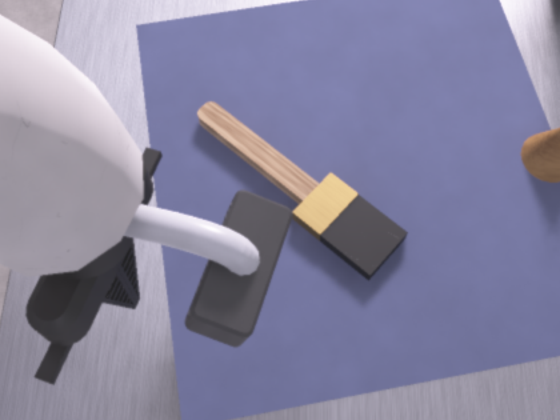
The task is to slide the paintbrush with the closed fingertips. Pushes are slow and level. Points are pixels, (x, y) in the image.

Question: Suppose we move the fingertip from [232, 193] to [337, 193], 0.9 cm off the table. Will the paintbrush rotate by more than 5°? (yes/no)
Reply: no

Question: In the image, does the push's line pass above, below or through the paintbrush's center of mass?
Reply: Through it

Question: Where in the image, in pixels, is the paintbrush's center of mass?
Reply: [308, 193]

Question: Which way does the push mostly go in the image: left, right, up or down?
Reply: right
